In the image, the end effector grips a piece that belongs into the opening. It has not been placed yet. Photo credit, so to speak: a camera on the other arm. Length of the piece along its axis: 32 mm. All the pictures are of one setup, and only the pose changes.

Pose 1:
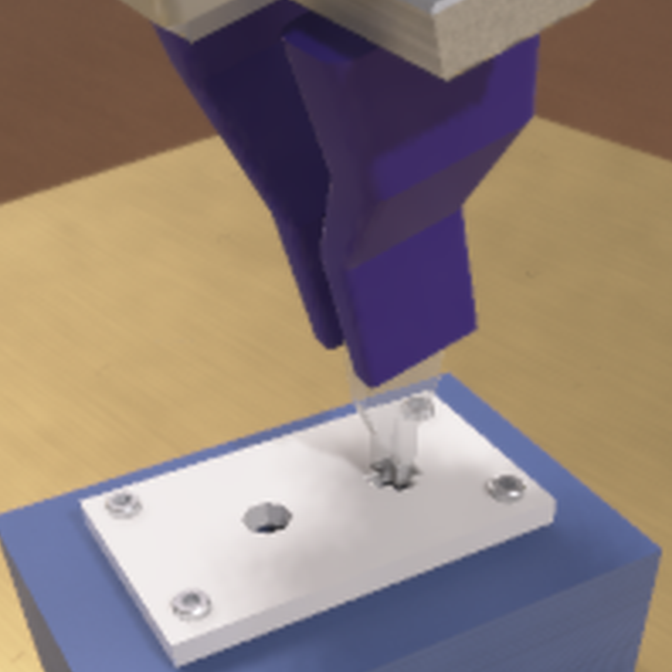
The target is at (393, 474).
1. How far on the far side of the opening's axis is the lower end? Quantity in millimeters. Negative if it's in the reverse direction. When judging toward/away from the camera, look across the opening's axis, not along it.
0.0

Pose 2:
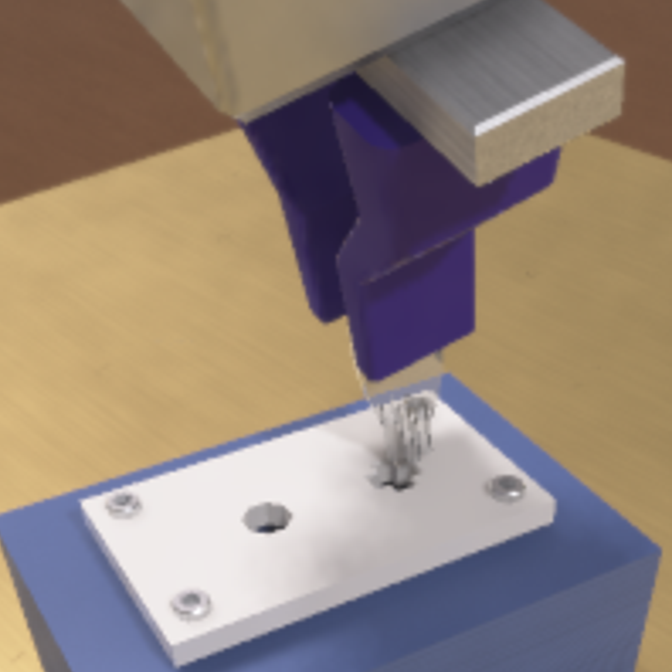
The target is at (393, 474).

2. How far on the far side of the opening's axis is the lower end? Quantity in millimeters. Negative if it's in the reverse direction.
4.0

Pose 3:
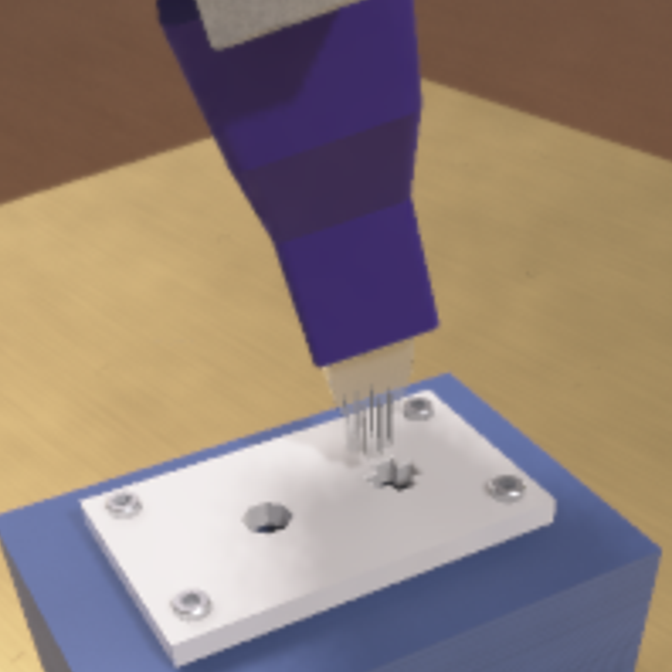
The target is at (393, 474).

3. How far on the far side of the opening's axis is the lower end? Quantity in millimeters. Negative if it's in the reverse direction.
1.8

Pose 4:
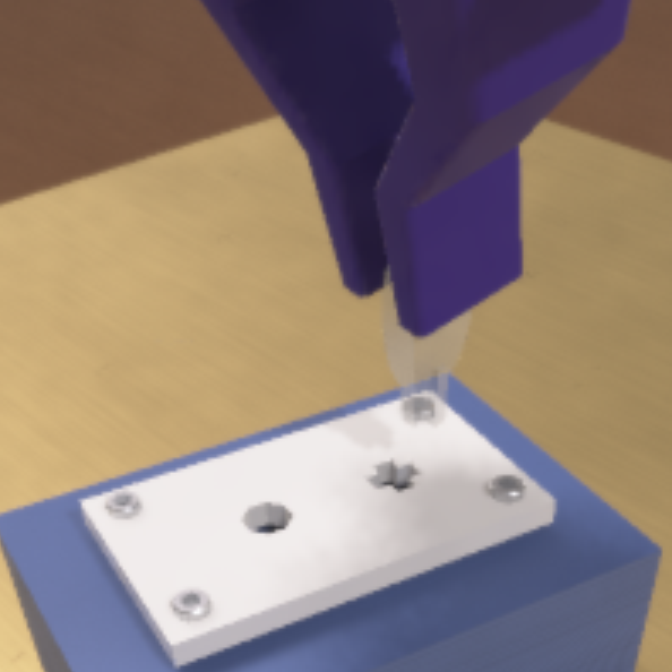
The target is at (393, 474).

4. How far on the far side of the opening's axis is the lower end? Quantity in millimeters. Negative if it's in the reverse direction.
1.0

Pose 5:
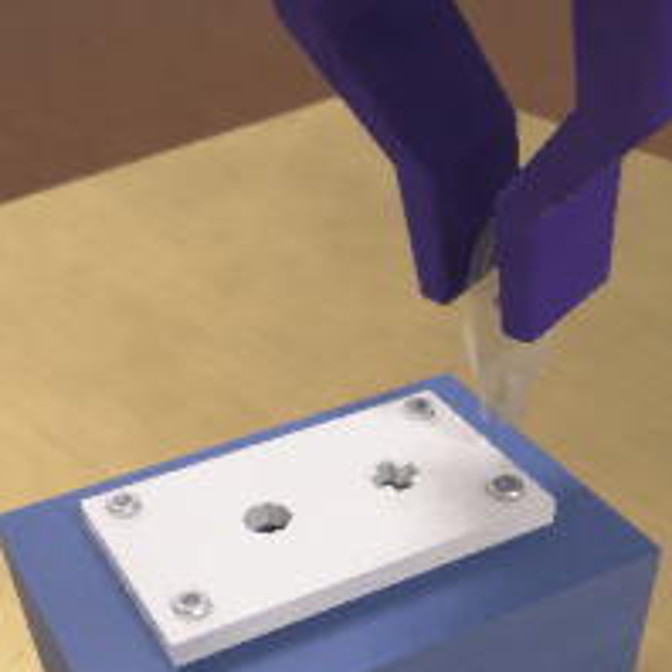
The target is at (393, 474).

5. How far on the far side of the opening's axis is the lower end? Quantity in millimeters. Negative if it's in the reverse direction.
6.7

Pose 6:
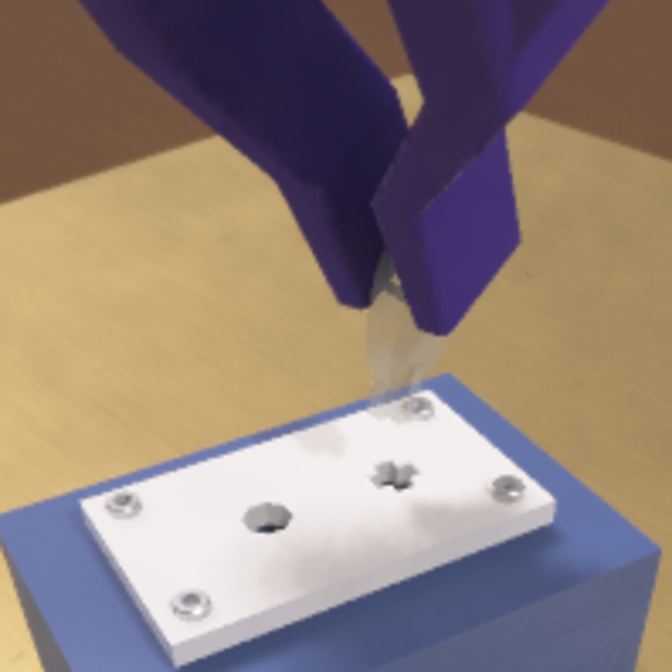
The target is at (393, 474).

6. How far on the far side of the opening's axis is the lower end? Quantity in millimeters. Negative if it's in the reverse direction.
-5.3

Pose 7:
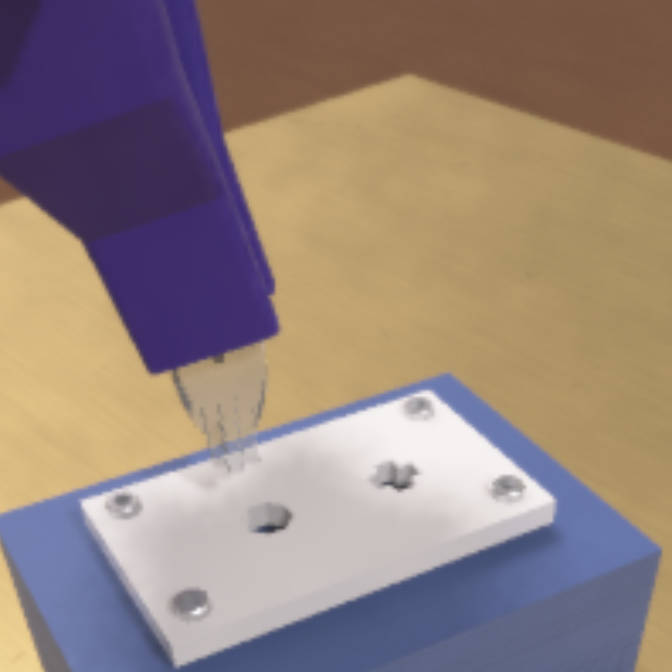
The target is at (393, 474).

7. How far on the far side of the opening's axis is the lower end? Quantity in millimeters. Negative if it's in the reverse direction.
-5.0

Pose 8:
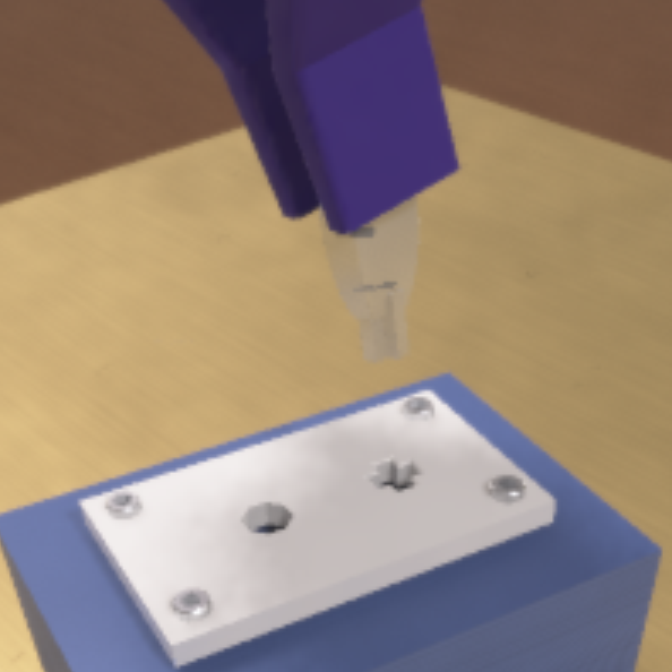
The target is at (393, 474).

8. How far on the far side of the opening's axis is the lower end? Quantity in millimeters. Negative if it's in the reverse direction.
-1.0
